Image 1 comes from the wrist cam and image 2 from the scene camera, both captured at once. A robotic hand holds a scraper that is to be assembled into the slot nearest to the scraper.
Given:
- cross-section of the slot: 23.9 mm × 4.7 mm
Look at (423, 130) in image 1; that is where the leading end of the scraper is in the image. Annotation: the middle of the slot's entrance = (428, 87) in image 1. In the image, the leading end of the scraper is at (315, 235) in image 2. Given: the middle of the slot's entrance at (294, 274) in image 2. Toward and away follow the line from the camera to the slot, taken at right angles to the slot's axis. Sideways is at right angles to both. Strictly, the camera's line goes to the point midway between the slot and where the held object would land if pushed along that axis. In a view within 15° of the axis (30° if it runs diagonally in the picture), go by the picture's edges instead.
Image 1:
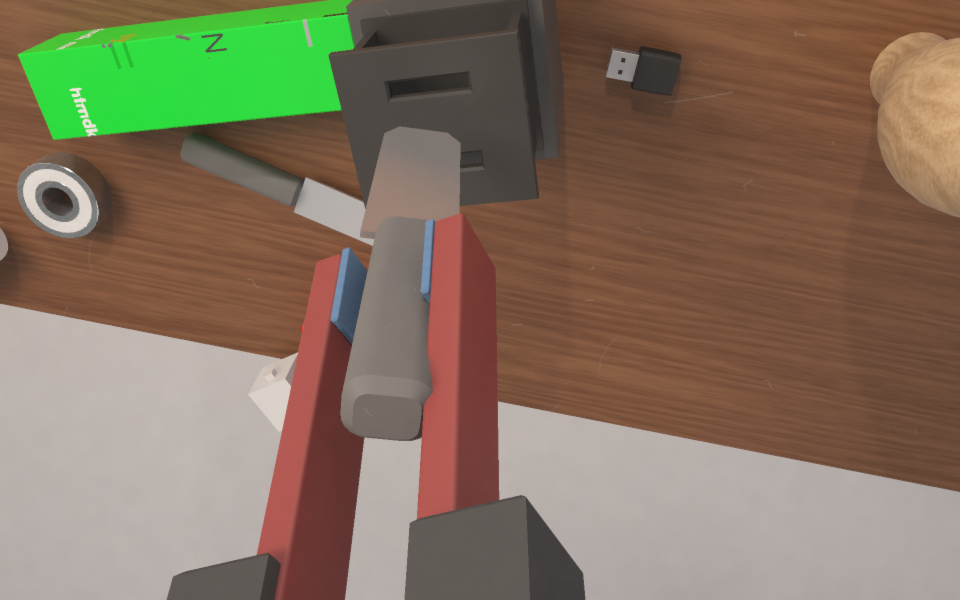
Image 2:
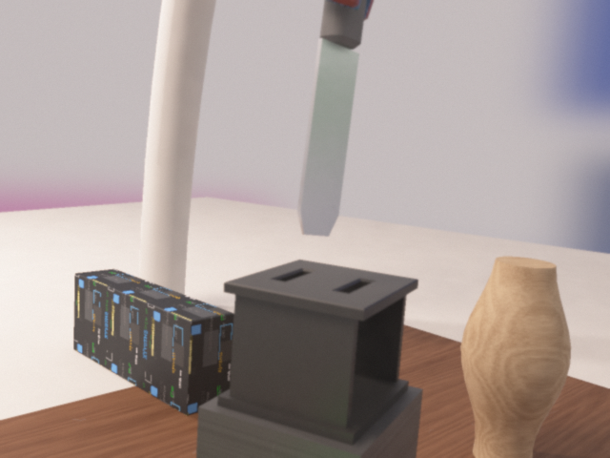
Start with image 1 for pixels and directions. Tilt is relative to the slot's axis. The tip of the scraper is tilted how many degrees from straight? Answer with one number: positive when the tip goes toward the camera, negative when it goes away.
-4.0°
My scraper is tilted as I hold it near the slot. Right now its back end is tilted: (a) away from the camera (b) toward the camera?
b
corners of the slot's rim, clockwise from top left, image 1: (387, 83), (467, 74), (469, 90), (390, 99)
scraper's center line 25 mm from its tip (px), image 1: (419, 164)
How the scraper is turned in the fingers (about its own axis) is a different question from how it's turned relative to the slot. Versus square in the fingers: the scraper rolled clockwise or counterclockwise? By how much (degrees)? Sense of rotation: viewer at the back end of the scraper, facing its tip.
clockwise, 30.9 degrees
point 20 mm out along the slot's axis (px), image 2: (298, 220)
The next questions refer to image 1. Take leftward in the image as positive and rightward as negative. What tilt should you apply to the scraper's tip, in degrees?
-5.7°
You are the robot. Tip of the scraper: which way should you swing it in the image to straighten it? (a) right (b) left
a
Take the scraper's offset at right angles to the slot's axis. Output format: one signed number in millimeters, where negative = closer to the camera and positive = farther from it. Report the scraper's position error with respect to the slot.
6.4
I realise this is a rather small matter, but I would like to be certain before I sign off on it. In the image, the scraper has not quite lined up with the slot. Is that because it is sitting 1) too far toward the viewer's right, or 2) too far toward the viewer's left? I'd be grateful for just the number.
1
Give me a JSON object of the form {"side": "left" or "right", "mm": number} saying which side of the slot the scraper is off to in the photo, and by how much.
{"side": "right", "mm": 4.2}
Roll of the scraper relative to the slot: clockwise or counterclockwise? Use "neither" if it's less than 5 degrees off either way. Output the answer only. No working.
clockwise
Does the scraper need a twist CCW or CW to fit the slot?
It needs a 16.5° twist CCW.
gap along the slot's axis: 15.6 mm
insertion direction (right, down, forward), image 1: [0.10, -0.52, 0.85]
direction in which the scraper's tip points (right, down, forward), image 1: [-0.02, -0.51, 0.86]
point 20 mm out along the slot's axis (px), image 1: (416, 109)
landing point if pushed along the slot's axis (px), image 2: (312, 278)
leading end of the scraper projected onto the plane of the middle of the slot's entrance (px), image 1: (432, 112)
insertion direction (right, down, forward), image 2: [-0.07, 0.99, 0.15]
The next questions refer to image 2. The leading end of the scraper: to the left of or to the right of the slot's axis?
right
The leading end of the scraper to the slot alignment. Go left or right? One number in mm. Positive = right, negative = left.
-6.7
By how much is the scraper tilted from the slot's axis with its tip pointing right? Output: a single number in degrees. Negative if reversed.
-3.1
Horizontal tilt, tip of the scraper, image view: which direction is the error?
Left
